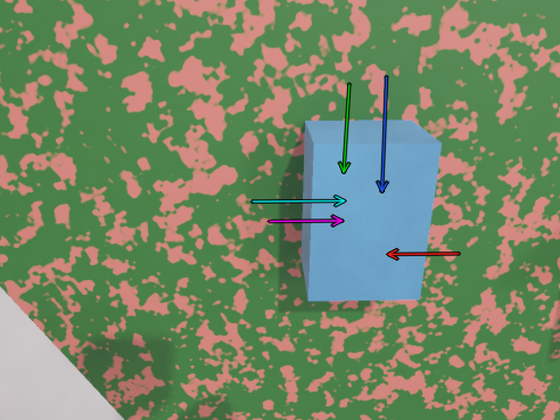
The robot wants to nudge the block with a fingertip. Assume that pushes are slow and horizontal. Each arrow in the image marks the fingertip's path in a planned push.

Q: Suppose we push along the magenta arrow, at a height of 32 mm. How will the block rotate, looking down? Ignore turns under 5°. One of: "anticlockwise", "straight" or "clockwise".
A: straight
